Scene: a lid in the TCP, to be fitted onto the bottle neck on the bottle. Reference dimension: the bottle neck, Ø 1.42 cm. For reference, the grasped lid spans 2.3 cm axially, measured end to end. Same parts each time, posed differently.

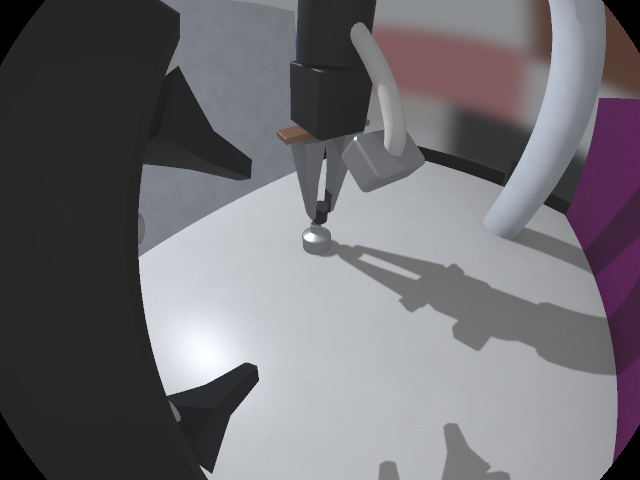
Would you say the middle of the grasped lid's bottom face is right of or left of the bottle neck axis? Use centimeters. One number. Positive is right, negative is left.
0.5
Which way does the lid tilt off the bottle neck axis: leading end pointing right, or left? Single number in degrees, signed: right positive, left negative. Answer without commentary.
-4
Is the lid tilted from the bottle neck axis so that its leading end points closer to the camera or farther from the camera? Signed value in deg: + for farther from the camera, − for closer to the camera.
17
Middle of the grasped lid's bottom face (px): [319, 218]
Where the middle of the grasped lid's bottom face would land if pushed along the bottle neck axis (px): [319, 221]
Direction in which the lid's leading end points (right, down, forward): [-0.06, 0.59, 0.81]
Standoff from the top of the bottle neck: 0.5 cm

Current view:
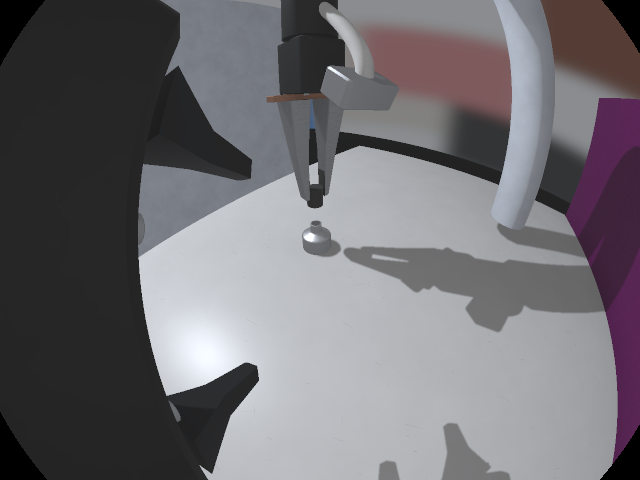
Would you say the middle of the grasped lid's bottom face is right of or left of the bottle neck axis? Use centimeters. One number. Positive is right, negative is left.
0.0
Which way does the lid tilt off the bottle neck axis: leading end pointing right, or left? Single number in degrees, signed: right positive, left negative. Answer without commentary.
0
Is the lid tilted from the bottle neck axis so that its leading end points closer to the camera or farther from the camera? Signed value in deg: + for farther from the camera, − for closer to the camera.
0
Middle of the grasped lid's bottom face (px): [315, 204]
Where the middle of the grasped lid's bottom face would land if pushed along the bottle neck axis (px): [315, 223]
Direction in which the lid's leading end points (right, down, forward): [0.02, 0.80, 0.61]
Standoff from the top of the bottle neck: 2.7 cm

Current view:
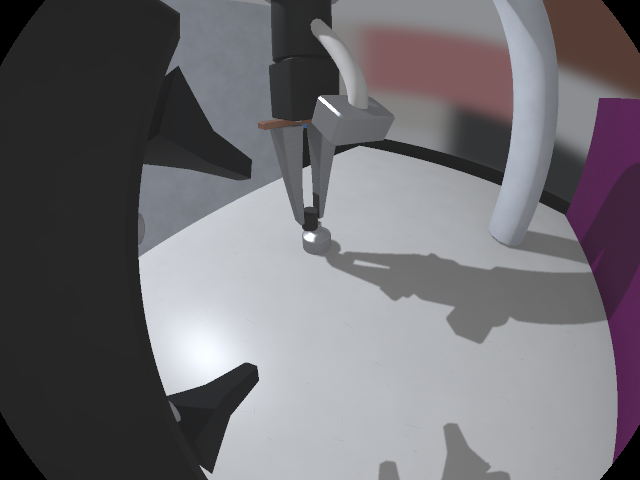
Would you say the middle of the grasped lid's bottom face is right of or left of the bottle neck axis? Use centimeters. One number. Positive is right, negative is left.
-0.7
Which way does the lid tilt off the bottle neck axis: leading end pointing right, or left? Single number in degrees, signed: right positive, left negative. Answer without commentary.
0
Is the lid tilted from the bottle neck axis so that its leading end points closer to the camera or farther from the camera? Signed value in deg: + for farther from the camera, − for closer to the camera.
2
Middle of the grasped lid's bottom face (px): [310, 227]
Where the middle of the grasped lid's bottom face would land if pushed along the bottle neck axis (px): [310, 229]
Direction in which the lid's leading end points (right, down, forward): [0.01, 0.77, 0.64]
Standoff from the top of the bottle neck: 0.4 cm

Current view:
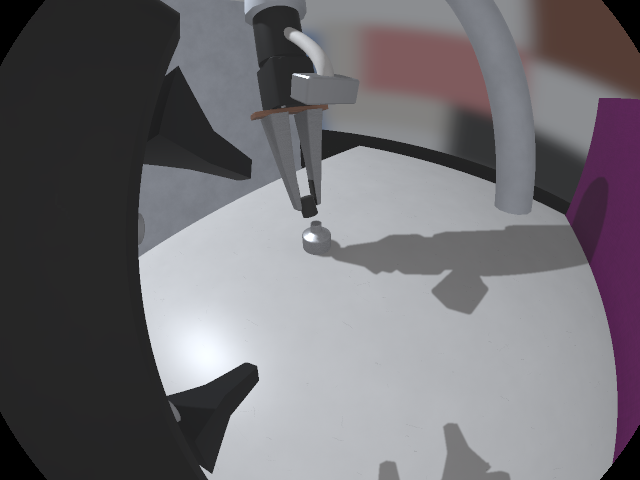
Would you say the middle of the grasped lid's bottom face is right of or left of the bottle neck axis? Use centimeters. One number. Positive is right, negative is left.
-0.6
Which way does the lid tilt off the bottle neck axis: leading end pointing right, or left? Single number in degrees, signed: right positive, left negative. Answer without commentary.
14
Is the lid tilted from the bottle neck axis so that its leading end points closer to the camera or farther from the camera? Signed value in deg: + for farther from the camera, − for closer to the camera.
-14
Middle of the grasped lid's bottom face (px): [310, 215]
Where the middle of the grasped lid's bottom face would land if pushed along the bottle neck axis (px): [311, 224]
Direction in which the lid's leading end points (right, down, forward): [0.28, 0.88, 0.39]
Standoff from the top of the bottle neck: 1.4 cm

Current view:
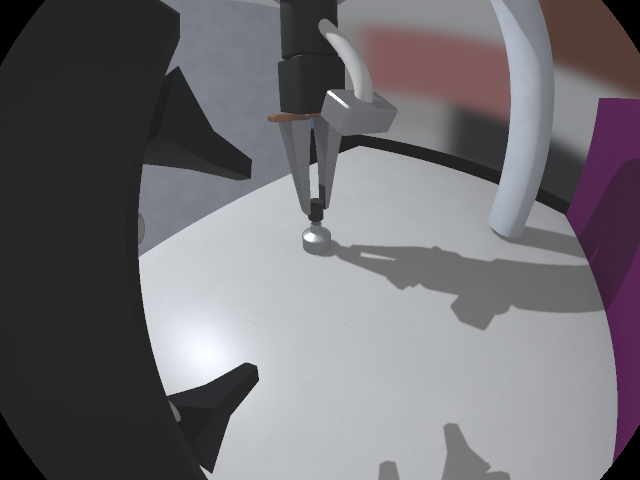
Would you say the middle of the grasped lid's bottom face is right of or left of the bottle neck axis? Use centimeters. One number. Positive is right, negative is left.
0.0
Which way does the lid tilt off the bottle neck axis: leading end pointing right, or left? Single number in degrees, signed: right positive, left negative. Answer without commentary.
0
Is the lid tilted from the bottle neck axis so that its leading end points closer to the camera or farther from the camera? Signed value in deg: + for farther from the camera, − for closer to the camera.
0
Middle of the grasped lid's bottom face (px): [315, 217]
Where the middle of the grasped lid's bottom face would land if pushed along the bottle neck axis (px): [316, 223]
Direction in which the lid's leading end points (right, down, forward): [0.02, 0.79, 0.61]
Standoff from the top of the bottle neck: 0.8 cm

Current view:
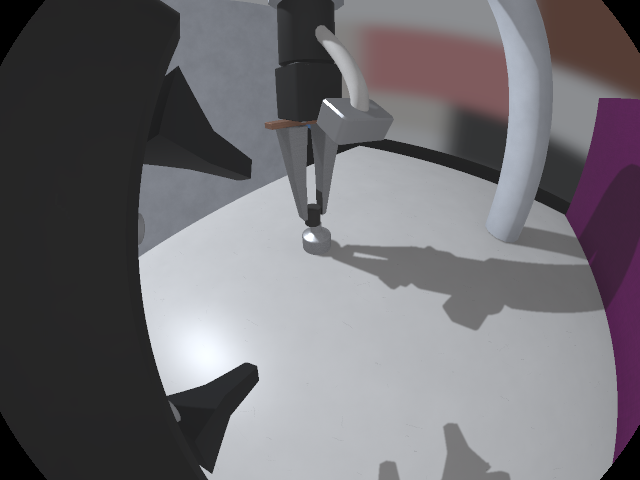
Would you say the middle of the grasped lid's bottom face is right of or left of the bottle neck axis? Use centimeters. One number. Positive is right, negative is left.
-0.4
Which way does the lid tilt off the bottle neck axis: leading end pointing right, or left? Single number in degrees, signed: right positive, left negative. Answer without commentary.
-2
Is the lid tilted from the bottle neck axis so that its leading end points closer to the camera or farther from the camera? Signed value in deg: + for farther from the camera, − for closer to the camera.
-2
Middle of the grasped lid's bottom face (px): [312, 223]
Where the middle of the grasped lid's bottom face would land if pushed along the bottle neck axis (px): [312, 224]
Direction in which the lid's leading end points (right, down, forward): [-0.02, 0.82, 0.57]
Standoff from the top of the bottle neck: 0.1 cm

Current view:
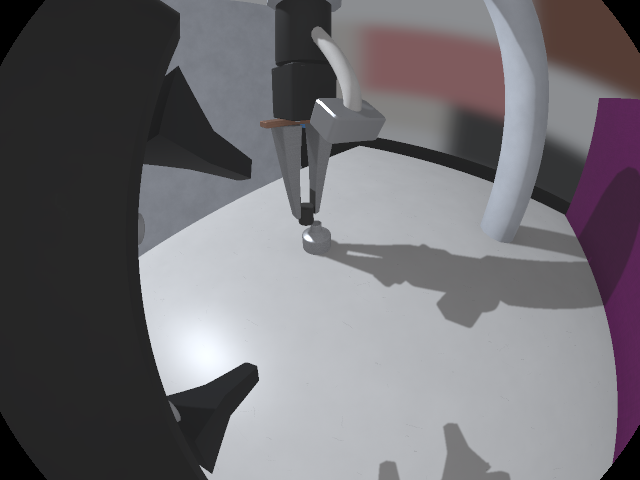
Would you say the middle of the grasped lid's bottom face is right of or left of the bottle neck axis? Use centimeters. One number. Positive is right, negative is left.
-1.2
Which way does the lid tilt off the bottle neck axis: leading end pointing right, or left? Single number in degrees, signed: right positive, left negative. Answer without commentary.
-2
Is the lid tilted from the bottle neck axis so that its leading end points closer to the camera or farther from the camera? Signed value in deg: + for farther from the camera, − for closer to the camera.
0
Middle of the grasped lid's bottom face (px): [306, 221]
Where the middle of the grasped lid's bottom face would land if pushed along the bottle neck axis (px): [306, 222]
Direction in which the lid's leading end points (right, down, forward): [-0.01, 0.80, 0.60]
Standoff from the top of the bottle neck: 0.2 cm

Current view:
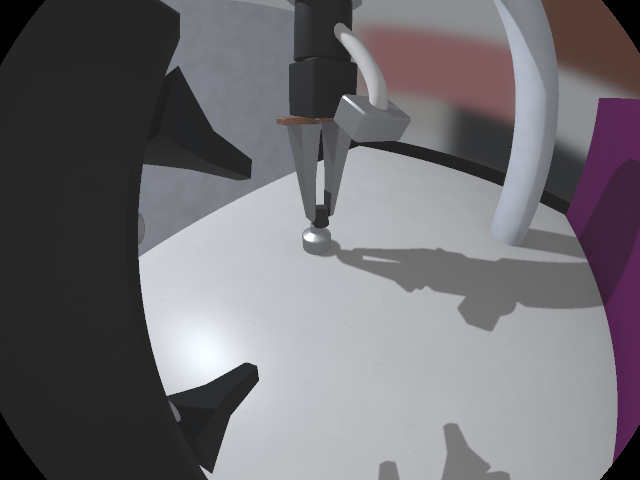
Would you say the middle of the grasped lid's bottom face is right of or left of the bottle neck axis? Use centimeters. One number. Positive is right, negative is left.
0.7
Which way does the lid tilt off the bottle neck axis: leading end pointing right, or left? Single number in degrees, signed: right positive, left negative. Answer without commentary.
6
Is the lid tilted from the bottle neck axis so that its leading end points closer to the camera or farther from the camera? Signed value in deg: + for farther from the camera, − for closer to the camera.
-5
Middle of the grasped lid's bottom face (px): [321, 224]
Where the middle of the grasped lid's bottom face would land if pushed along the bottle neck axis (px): [321, 227]
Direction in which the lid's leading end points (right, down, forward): [0.13, 0.83, 0.54]
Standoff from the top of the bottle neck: 0.4 cm
